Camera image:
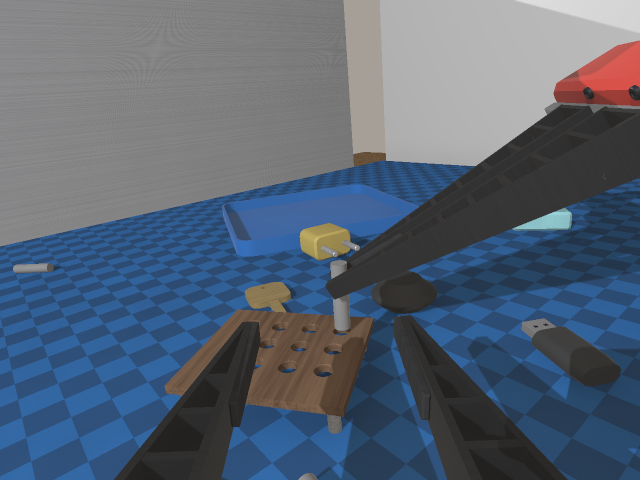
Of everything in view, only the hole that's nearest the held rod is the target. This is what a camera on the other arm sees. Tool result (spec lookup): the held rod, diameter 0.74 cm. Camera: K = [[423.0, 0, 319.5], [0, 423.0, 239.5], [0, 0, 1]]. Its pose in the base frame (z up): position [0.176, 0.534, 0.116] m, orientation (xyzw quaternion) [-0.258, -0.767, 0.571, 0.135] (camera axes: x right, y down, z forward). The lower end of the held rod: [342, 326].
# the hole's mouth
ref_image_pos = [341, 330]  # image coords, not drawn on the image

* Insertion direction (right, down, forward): [0.09, 0.95, 0.31]
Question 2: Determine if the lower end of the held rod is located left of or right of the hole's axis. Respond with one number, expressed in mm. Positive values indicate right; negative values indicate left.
+0.6
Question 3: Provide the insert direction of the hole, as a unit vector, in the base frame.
[0.00, 0.00, -1.00]
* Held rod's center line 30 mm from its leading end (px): [338, 266]
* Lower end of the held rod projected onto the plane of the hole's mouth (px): [343, 329]
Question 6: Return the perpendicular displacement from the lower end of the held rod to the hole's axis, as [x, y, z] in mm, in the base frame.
[0.8, 0.1, 0.0]
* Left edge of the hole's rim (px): [333, 331]
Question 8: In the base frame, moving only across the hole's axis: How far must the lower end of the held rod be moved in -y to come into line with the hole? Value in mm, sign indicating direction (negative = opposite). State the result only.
-0.1
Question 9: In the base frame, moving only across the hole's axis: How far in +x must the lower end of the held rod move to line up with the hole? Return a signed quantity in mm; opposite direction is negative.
+0.8
